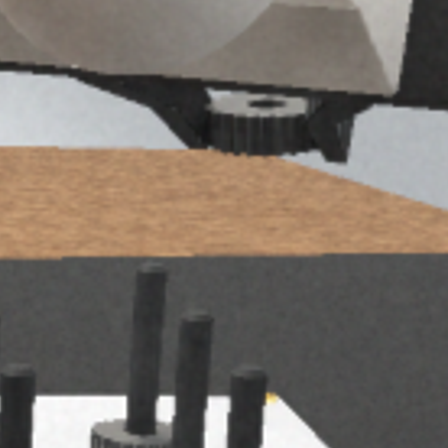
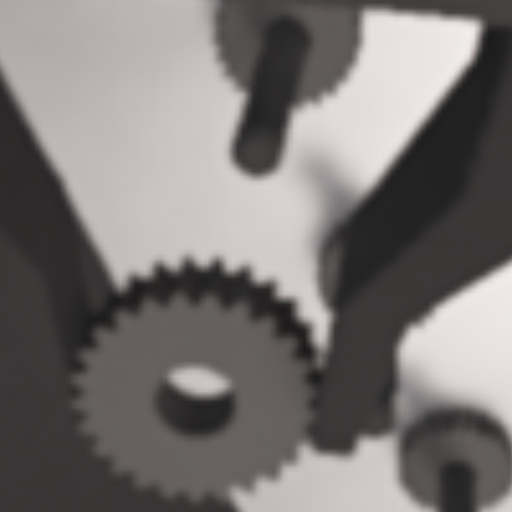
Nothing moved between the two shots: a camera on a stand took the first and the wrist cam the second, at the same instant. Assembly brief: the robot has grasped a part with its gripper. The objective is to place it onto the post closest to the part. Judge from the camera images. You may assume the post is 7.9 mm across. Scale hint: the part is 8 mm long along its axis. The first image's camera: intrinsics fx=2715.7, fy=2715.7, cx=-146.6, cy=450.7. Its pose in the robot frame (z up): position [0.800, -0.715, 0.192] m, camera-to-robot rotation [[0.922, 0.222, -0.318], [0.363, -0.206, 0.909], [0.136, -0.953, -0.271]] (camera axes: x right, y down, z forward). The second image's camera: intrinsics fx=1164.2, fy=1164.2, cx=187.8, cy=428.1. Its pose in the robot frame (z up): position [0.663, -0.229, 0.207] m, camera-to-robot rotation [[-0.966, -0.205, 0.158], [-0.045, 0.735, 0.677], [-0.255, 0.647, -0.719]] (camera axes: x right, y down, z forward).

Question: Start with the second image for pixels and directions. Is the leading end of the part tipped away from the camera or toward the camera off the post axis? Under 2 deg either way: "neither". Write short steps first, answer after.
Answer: If it were straight, the part would be seen about 37° from end-on
It's seen about 32° from end-on
Its back end leans 37 - 32 = 5° toward the camera, so its leading end points away from the camera
=> away

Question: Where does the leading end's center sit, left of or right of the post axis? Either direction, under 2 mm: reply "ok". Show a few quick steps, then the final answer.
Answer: Leading end at (202, 361), post at (255, 157)
Gap along the axis ≈ 49.0 mm
Pushed straight on, it lands at (256, 158)
Its miss has a component of 1.1 px right
Scale that way ≈ 7.1 px/mm
Offset = 1.1 / 7.1 = 0.2 mm
=> ok

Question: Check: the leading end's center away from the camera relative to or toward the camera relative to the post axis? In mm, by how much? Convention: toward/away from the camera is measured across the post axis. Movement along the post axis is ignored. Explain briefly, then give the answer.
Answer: The second image: leading end at (202, 361), post at (255, 157)
The first image: leading end at (266, 143), post at (249, 367)
Let g be the gap along the axis, d the offset away from the second image's camera, and s the offset to the right in the second image
s ≈ 0.2 mm
In the second image it looks 22.3 mm out along the axis: 0.45 g + 0.89 d = 22.3
In the first image it looks 47.5 mm out along the axis: 0.97 g + 0.23 d + 0.09 s = 47.5
Solving: g = 48.9 mm, d = 0.3 mm
=> away, 0.3 mm

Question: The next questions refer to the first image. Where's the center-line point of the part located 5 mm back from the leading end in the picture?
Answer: (267, 119)

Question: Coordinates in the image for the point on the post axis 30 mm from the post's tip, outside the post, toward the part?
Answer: (260, 231)

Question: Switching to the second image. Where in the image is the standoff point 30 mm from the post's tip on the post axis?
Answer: (225, 268)

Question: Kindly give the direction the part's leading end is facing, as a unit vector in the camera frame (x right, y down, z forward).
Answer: [0.10, -0.58, 0.81]

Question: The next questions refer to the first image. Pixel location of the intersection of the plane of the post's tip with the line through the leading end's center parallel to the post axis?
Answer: (249, 367)
